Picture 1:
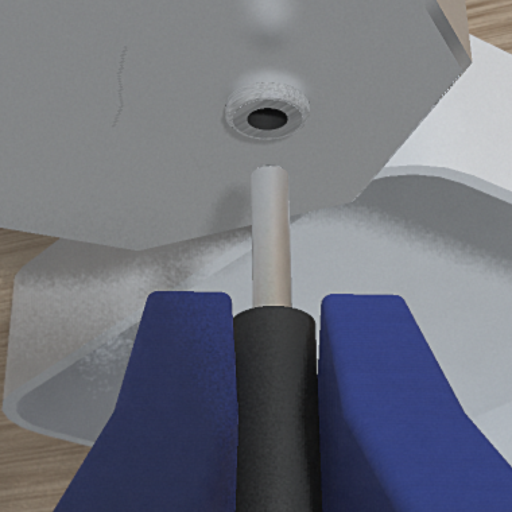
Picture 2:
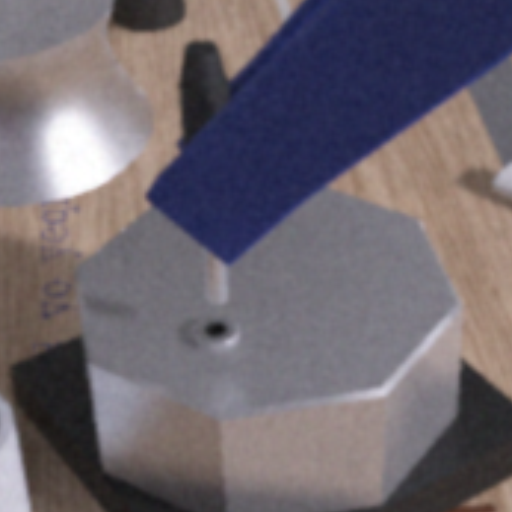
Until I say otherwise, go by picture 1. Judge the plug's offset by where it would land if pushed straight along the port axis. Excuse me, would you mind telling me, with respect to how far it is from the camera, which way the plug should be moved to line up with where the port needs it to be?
Farther from the camera
